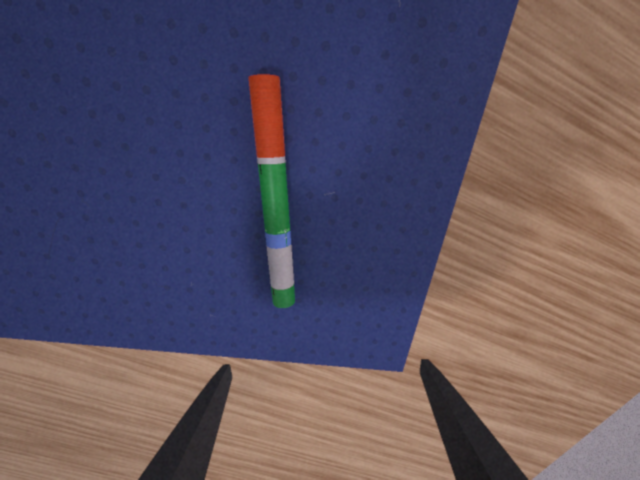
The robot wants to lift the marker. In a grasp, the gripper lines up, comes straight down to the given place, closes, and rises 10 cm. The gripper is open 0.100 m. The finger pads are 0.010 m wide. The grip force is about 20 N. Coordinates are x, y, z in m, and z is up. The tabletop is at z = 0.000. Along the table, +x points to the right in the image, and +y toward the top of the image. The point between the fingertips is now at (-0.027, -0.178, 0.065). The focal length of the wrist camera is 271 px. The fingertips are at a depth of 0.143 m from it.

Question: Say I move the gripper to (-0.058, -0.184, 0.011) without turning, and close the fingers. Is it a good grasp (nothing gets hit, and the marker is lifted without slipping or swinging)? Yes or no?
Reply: No

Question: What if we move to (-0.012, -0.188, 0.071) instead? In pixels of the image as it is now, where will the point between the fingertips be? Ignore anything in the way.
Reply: (352, 391)

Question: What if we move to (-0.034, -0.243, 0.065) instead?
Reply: (313, 446)

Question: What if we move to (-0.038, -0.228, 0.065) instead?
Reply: (306, 430)
